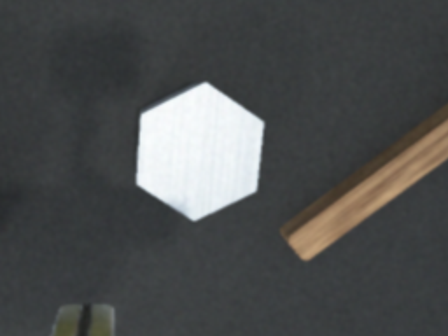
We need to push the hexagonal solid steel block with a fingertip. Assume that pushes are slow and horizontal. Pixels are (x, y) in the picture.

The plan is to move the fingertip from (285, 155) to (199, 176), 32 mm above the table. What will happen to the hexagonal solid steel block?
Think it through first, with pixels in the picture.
In the picture, it goes mostly left.
The center of mass is at (194, 148).
The push's line passes below the center of mass.
Pushing left, below the center of mass, turns it clockwise.
Answer: It slides, and turns clockwise by about 30° (seen from above).
